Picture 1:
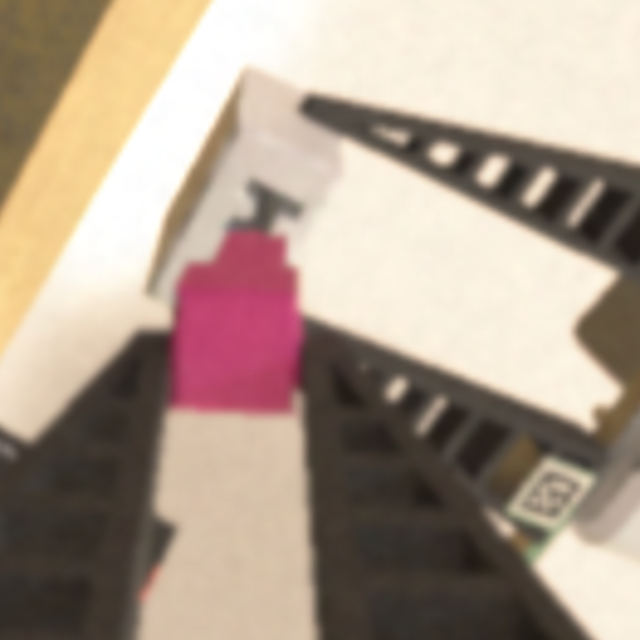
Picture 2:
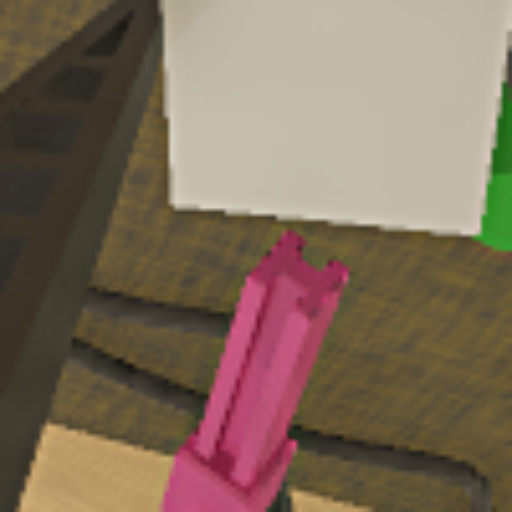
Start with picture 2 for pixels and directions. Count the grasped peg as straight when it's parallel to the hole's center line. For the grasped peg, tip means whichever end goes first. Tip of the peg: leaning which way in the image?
Right

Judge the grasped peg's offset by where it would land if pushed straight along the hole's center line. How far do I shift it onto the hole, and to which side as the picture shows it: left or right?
2 mm to the left

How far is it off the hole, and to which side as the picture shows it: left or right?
2 mm to the right

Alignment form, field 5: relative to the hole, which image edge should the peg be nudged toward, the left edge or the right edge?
Left edge

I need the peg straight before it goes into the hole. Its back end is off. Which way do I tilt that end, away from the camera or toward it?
Toward the camera.

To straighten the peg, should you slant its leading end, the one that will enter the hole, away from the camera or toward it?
away

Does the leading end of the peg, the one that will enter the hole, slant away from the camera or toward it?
toward
